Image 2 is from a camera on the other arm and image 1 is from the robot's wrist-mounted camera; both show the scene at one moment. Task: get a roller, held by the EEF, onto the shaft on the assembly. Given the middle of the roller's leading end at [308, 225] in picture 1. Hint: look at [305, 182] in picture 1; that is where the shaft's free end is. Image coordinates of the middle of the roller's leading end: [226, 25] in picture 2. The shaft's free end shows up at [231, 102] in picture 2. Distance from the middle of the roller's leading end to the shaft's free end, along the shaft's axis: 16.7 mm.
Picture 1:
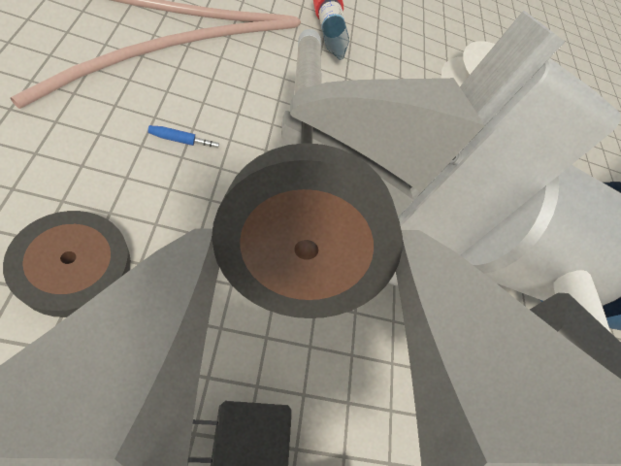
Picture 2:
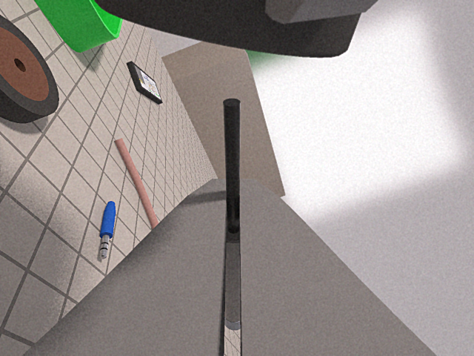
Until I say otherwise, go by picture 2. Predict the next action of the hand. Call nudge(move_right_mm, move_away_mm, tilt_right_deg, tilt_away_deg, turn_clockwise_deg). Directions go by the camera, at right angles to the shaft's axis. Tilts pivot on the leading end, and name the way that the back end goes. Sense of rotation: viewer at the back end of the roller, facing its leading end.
nudge(0.8, 1.6, -11, -8, 0)
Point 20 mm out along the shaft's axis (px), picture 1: [304, 230]
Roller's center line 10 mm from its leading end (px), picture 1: [306, 246]
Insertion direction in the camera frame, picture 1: [0.01, -0.71, 0.70]
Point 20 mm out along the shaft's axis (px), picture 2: [230, 3]
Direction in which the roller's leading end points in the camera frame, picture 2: [-0.18, 0.82, 0.55]
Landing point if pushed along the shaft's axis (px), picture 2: [228, 105]
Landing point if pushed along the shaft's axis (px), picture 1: [309, 186]
